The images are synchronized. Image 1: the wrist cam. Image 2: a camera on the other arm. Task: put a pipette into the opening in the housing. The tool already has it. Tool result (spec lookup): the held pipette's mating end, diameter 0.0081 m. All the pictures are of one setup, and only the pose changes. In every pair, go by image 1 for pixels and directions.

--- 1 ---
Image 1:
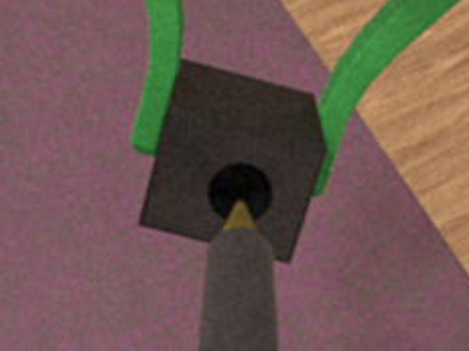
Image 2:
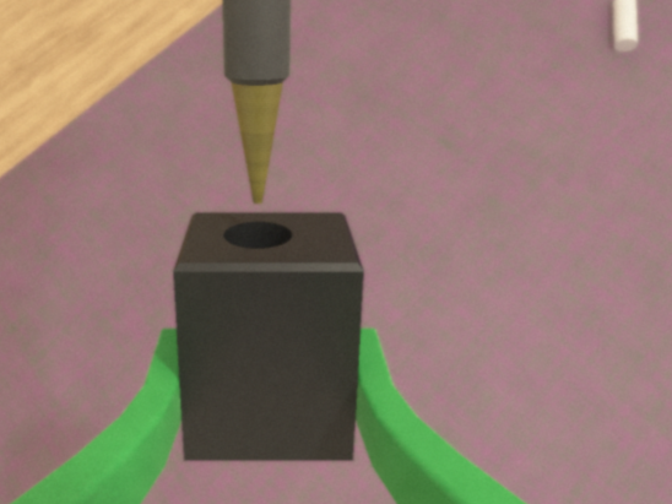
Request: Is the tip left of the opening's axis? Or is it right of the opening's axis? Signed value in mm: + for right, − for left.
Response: 0
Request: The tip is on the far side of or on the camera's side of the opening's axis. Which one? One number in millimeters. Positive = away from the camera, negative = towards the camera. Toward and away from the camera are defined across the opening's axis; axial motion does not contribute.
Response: 0
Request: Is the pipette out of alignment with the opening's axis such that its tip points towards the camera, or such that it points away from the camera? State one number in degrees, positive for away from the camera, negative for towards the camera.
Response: 0
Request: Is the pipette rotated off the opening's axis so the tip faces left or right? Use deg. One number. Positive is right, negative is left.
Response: 0
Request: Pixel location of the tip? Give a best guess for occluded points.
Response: [240, 205]
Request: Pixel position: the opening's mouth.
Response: [240, 193]
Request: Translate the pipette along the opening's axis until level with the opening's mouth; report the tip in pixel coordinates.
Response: [240, 193]
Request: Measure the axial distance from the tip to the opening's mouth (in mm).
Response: 6 mm

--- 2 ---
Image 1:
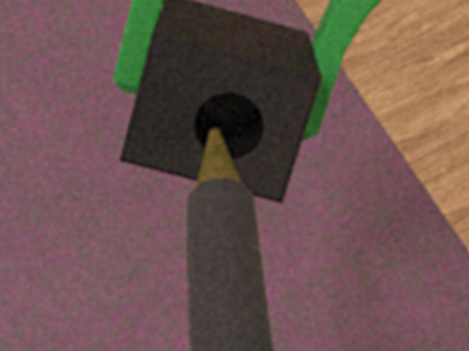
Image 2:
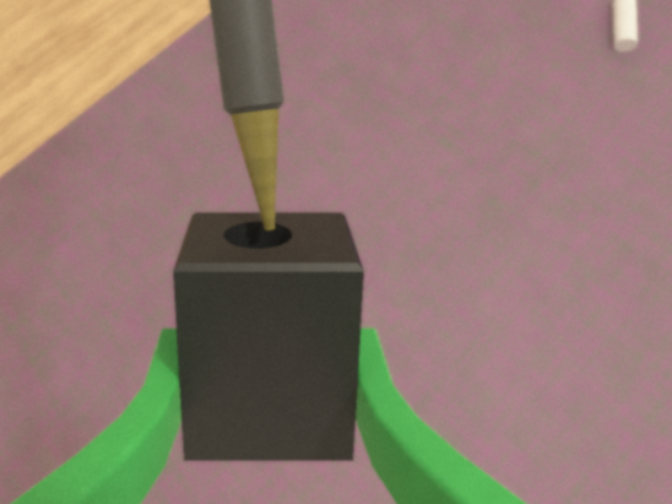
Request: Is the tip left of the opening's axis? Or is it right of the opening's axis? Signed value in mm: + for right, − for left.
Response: -2
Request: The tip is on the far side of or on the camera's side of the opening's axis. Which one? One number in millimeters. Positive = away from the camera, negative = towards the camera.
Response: +1
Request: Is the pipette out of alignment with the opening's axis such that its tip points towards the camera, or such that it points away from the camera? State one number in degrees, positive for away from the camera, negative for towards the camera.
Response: -13
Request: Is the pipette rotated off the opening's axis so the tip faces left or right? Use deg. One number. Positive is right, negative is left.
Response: -5
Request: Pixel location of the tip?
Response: [214, 132]
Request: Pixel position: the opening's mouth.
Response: [228, 126]
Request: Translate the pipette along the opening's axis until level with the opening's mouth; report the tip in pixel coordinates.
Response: [214, 132]
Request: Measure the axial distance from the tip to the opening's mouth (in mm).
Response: 0 mm

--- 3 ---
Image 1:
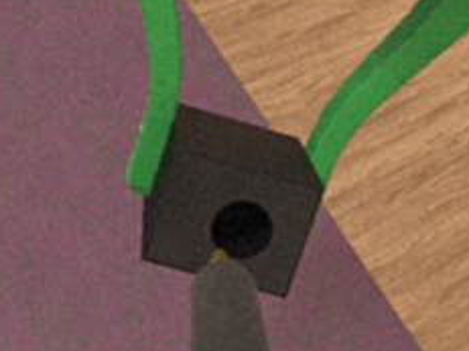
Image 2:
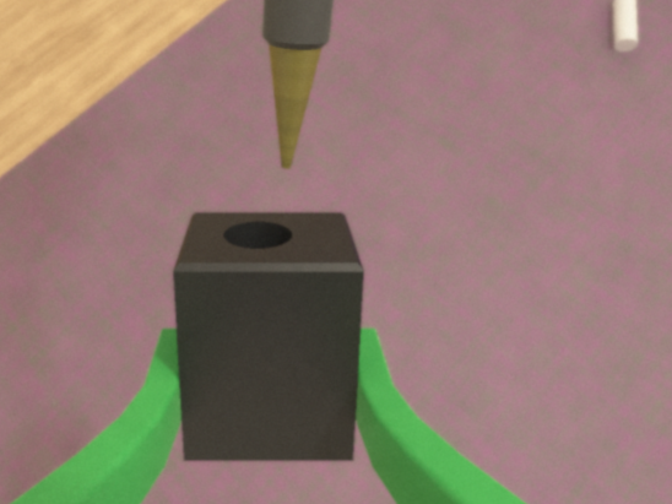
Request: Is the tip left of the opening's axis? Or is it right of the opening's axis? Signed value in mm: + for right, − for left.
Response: -5
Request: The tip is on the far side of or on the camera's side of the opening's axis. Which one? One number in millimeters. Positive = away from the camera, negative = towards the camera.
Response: -1
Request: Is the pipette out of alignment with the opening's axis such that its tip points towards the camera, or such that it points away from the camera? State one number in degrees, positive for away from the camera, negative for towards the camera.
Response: +6
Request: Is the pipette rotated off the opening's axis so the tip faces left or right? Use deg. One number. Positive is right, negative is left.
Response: +1
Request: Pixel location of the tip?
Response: [219, 253]
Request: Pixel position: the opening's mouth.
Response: [241, 230]
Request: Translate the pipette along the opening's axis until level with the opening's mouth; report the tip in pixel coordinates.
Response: [215, 230]
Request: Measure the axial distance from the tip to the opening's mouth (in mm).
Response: 11 mm

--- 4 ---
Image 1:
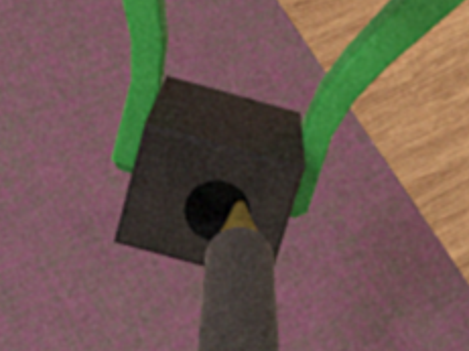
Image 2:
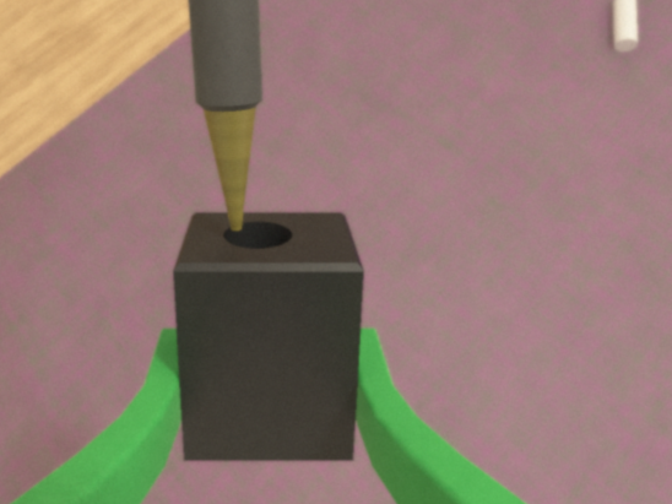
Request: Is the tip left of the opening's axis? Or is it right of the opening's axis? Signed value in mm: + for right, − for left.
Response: +4
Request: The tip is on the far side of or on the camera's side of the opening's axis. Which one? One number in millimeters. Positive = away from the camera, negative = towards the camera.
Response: -2
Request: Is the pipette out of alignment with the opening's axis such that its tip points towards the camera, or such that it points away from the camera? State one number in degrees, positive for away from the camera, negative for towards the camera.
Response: -1
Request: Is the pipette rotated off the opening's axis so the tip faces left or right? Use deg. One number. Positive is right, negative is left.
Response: -2
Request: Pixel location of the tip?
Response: [240, 205]
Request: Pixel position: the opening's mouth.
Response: [217, 211]
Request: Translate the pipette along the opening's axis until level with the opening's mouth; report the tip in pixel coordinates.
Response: [240, 201]
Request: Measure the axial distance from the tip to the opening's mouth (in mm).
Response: 2 mm

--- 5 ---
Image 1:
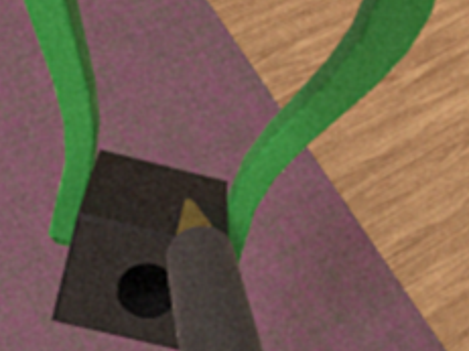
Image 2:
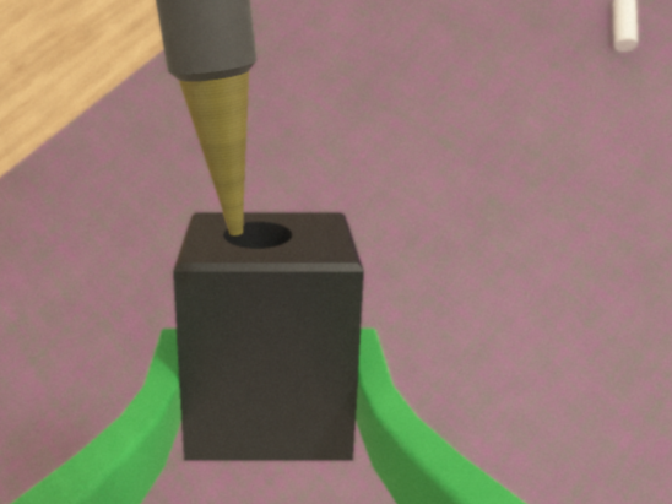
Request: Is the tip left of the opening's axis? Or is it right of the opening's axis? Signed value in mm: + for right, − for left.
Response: +5
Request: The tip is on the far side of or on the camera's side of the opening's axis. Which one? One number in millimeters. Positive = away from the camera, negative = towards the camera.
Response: -22
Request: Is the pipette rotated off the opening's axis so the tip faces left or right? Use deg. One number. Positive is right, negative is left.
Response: -7
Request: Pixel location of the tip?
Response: [188, 203]
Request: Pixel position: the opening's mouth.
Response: [147, 291]
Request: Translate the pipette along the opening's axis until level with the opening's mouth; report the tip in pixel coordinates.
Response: [190, 182]
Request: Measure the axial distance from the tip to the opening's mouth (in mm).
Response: 10 mm

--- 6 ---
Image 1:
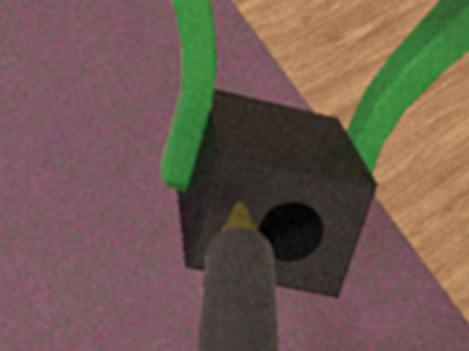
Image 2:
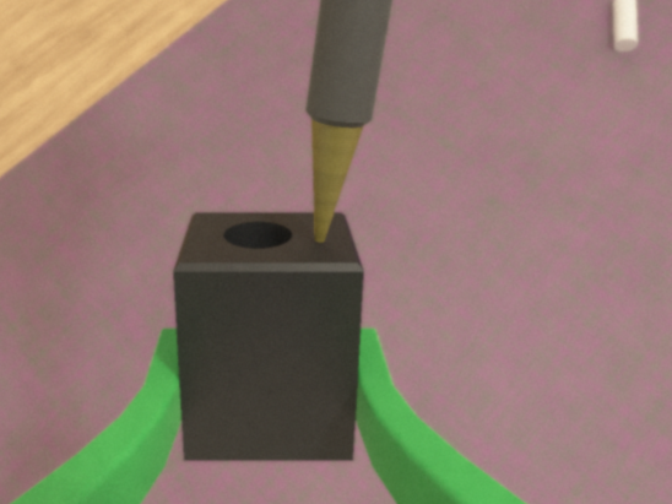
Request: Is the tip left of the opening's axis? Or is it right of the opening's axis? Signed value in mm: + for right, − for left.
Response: -7
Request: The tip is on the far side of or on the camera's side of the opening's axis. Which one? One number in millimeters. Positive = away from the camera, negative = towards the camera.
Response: -8
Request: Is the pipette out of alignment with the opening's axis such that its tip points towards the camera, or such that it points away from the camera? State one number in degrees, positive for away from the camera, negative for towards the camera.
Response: +4
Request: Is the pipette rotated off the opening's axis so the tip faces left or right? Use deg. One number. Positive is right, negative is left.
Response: +5
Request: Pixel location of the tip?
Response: [240, 205]
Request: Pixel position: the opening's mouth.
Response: [290, 231]
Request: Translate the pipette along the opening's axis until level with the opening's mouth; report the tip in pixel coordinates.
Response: [240, 205]
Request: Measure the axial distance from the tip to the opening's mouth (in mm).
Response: 0 mm
